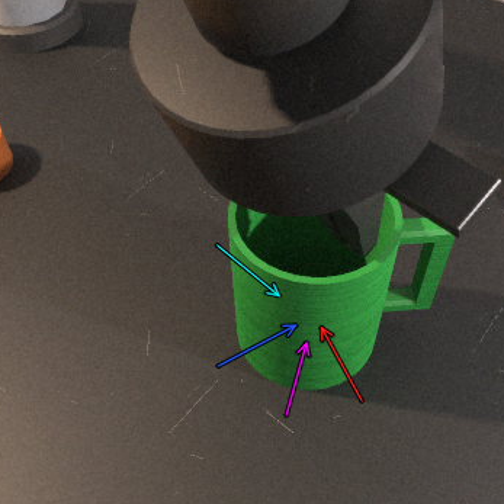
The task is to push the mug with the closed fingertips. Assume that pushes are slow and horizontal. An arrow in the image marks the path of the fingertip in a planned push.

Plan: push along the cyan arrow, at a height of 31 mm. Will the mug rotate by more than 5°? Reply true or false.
true
